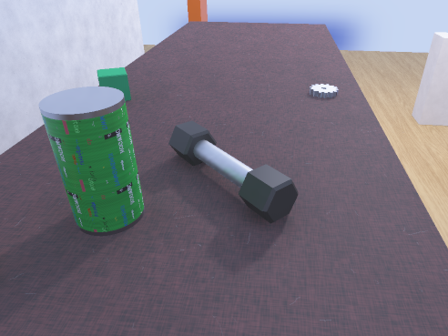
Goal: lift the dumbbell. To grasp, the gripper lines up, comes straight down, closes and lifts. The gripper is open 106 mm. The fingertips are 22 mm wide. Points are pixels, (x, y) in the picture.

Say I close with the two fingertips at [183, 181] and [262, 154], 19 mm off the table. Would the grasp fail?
No.
